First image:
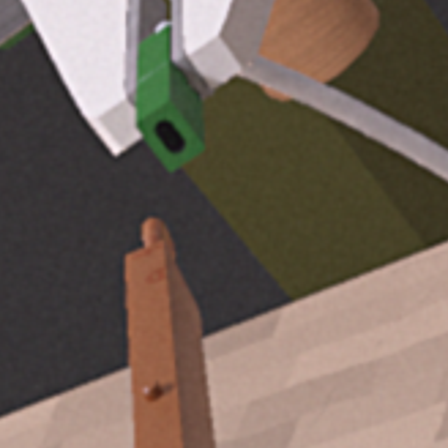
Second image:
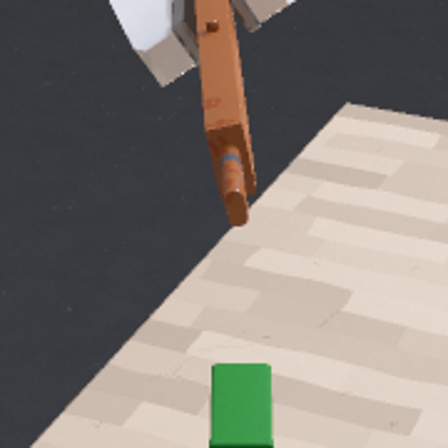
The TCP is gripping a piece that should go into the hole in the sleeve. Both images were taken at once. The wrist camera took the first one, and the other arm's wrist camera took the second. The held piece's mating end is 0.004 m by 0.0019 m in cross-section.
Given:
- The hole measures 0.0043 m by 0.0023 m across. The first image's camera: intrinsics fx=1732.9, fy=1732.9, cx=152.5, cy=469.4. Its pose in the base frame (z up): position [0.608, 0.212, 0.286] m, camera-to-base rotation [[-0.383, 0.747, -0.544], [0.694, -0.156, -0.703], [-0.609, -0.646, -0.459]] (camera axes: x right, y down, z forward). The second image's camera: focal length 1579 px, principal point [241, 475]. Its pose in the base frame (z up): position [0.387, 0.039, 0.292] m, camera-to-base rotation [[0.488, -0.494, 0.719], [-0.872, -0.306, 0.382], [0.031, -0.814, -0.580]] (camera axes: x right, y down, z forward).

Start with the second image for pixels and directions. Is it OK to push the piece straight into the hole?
No. Swing the piece's back end 3° right, pivoting on its leading end. Turn it 12° counterclockwise, as seen from its back end. Shift the piece 2.6 mm to the far side. Then push it straight in.
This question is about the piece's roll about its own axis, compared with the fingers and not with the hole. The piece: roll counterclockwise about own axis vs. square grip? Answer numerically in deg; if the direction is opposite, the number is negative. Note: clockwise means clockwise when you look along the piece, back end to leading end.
22
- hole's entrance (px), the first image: [170, 136]
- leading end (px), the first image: [158, 236]
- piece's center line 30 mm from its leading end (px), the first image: [172, 400]
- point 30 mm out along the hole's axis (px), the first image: [170, 268]
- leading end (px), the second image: [236, 209]
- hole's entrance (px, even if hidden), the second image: [241, 399]
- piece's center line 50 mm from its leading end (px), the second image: [215, 15]
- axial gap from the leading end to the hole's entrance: 28.1 mm
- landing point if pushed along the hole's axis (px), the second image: [235, 372]
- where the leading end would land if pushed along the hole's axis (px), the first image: [159, 115]
